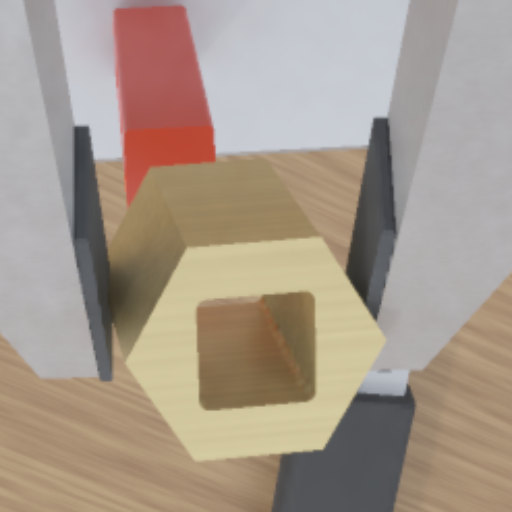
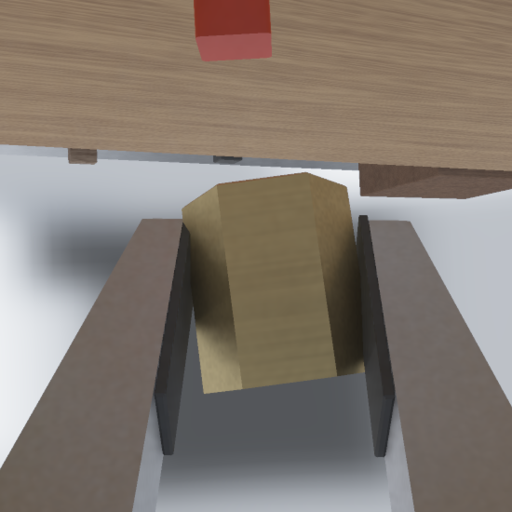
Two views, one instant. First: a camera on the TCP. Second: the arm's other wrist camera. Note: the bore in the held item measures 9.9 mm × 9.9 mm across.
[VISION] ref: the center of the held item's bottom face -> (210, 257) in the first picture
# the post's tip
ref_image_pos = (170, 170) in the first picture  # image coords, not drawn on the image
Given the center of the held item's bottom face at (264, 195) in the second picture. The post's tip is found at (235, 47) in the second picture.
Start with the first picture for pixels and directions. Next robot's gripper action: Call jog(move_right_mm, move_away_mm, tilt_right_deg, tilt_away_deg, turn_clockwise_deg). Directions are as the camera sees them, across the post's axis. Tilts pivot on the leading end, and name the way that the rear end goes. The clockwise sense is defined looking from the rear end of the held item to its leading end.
jog(-2.5, -1.9, -5, 5, 0)
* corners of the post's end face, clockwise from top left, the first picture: (123, 129), (214, 125), (216, 209), (127, 214)
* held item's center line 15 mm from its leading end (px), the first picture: (237, 311)
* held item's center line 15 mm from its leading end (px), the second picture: (279, 308)
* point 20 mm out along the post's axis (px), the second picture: (243, 200)
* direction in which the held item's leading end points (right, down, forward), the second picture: [-0.13, -0.98, 0.13]
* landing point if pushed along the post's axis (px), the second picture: (256, 50)
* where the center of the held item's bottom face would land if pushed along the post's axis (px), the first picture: (196, 183)

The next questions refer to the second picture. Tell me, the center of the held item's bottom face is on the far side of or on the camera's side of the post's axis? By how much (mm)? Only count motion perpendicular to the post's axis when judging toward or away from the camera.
1.5 mm to the far side

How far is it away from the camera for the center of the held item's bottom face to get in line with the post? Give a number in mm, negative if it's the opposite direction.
-1.5

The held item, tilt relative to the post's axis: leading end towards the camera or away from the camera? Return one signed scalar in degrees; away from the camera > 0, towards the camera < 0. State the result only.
5

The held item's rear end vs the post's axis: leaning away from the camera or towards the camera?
towards
